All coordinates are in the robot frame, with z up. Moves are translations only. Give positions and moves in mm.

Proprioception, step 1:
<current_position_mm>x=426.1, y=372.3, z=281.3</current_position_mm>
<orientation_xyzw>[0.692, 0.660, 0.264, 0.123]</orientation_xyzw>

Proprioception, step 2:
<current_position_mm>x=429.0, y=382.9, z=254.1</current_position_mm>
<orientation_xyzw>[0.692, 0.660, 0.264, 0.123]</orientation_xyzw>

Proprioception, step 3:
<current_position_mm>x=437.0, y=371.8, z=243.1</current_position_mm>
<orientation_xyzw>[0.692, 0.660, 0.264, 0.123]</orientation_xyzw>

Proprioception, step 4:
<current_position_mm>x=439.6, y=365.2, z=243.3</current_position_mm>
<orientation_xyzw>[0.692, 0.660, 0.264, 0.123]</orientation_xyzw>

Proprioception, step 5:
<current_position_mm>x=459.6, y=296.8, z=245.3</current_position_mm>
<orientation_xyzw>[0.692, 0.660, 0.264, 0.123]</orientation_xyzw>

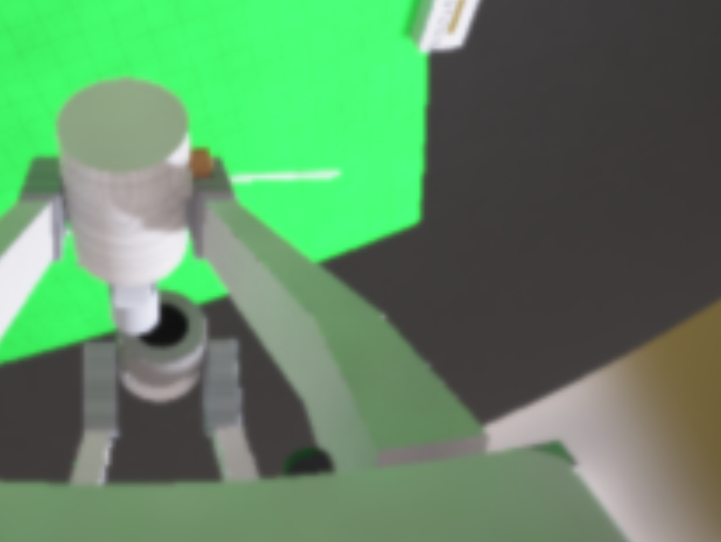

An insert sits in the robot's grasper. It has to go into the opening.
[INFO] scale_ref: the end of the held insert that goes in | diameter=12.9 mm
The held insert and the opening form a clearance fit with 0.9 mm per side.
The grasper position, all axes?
x=459.6, y=296.8, z=245.3

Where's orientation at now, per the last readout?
[0.692, 0.660, 0.264, 0.123]
